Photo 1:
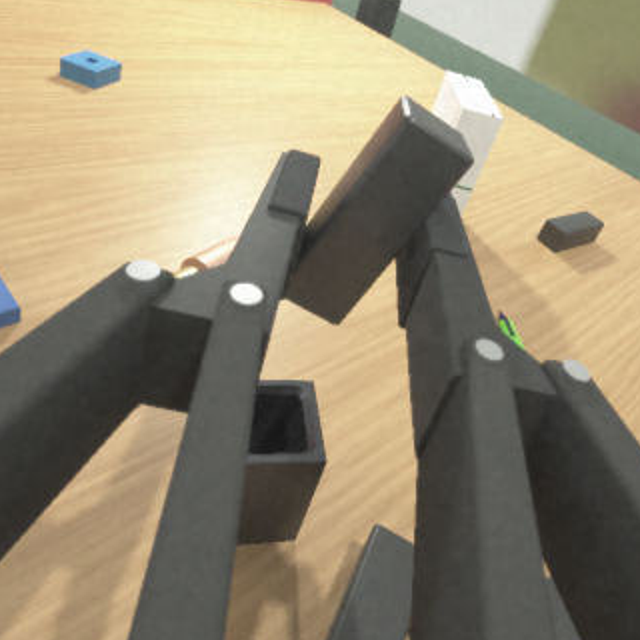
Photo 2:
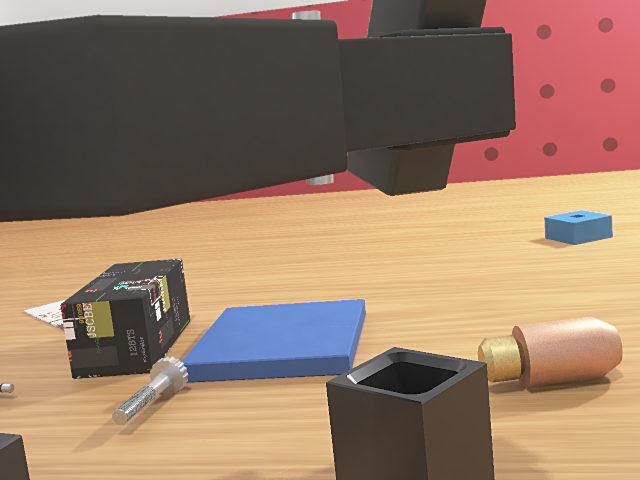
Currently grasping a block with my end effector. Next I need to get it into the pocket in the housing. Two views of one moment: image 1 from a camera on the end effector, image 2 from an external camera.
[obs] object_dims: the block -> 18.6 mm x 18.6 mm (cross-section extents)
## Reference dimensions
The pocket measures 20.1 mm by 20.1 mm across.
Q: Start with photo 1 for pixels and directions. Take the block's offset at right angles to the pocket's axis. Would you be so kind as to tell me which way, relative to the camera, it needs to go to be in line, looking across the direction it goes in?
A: Toward the camera
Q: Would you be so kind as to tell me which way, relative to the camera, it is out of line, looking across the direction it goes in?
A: Away from the camera
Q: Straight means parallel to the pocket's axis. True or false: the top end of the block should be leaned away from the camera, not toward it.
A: False
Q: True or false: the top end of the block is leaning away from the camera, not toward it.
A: True
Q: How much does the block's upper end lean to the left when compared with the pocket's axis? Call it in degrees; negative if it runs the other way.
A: -18.0
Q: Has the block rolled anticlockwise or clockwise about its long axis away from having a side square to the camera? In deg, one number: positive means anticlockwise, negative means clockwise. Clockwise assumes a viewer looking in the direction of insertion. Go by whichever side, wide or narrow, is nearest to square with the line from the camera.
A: +16.6
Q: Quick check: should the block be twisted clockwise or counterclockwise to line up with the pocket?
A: counterclockwise
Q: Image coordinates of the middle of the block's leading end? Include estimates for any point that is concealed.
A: (309, 290)
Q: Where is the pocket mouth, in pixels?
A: (273, 418)
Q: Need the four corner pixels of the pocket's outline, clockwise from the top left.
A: (237, 389), (302, 390), (310, 448), (239, 450)
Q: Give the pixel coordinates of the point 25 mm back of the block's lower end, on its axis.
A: (365, 219)
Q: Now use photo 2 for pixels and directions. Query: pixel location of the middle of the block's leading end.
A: (394, 180)
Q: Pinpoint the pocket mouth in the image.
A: (406, 371)
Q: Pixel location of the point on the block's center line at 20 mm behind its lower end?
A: (410, 99)
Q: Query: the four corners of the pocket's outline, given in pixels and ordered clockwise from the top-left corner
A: (349, 378), (397, 353), (462, 364), (416, 392)
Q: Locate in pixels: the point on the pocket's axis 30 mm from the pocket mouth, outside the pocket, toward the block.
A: (396, 254)
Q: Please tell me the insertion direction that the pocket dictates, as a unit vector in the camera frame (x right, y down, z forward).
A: [0.10, 0.98, 0.18]
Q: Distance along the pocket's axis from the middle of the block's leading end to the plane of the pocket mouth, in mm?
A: 48 mm
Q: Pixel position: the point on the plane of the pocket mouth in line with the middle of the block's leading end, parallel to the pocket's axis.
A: (411, 368)
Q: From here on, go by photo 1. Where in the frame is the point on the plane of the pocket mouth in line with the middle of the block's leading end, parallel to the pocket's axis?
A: (272, 412)
